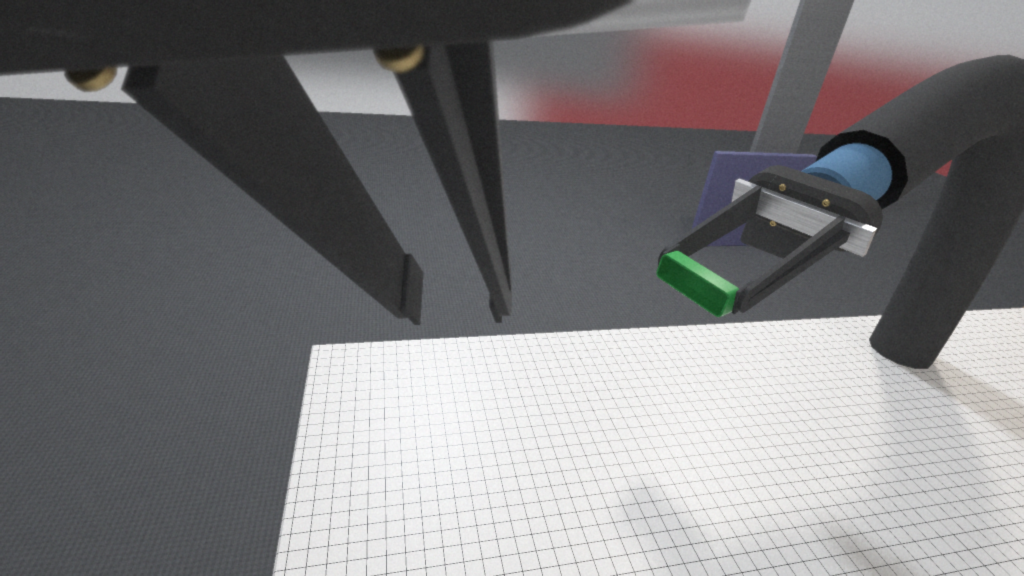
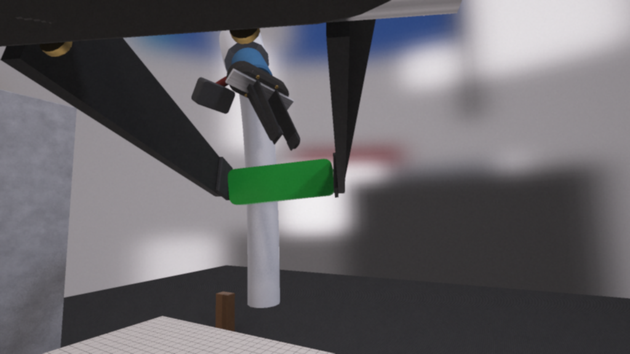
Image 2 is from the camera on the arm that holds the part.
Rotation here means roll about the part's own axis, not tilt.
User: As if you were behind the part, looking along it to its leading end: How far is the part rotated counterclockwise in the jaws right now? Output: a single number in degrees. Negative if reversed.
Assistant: 4
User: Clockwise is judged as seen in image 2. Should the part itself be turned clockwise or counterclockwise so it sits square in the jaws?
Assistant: clockwise
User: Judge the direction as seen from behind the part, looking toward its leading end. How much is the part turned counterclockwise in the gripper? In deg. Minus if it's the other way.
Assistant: 4
